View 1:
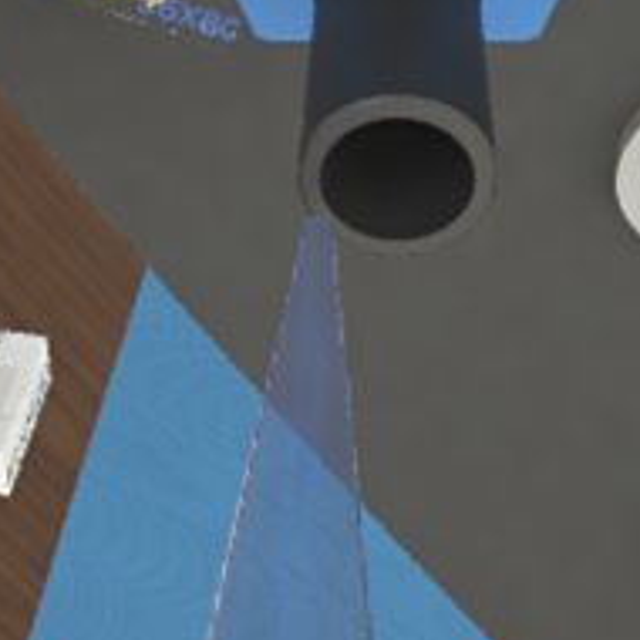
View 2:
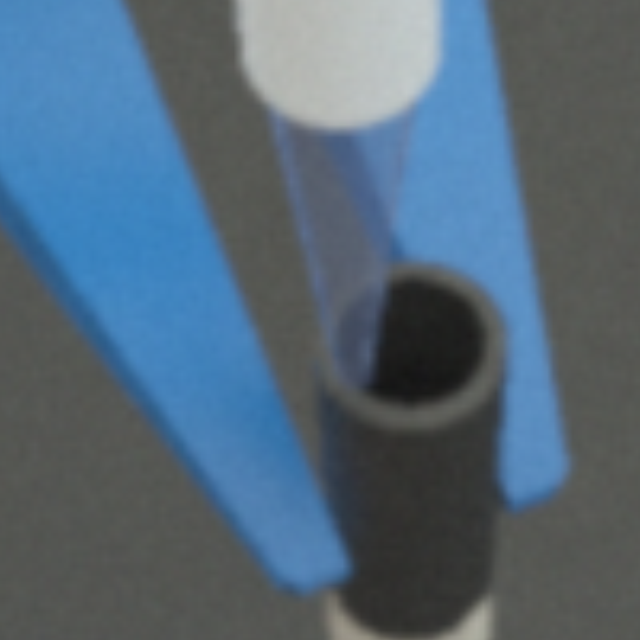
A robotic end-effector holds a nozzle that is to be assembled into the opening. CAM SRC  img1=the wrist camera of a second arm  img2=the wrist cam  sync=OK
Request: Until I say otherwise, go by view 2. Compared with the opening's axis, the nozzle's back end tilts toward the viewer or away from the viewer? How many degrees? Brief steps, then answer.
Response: If it were straight, the nozzle would be seen about 29° from end-on
It's seen about 29° from end-on
Its back end leans 29 - 29 = 0°
Final answer: 0 degrees

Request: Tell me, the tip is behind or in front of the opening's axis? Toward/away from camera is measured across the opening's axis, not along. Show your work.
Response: View 2: tip at [352, 378], opening at [411, 341]
View 1: tip at [319, 224], opening at [397, 181]
Let g be the gap along the axis, d the offset away from view 2's camera, and s the offset to the right in view 2
s ≈ -5.2 mm
In view 2 it looks -3.3 mm out along the axis: 0.49 g + 0.87 d + 0.02 s = -3.3
In view 1 it looks 3.7 mm out along the axis: 0.61 g - 0.73 d + 0.3 s = 3.7
Solving: g = 2.5 mm, d = -5.1 mm
Final answer: in front

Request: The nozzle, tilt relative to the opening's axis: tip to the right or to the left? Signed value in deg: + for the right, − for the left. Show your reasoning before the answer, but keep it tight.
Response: Tip at [352, 378]
50 mm back along its center line: [340, 43]
If it were straight, that would be at [340, 43]
The difference has a component of 0.0 px to the left
At about 14.0 px/mm, that's 0.0 / 14.0 = 0.0 mm
Its back end leans asin(0.0 / 50) = 0° that way
Final answer: 0

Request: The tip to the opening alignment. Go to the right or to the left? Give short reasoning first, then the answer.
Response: Tip at [352, 378], opening at [411, 341]
Gap along the axis ≈ 2.6 mm
Pushed straight in, it lands at [353, 392]
Its miss has a component of 59.0 px to the left
Scale that way ≈ 11.29 px/mm
Offset = 59.0 / 11.29 = 5.2 mm
Final answer: right
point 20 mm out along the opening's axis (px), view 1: [397, 342]
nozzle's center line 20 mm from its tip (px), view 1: [307, 392]
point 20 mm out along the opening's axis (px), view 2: [412, 223]
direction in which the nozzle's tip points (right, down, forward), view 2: [0.03, 0.68, 0.73]
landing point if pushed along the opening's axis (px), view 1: [320, 205]
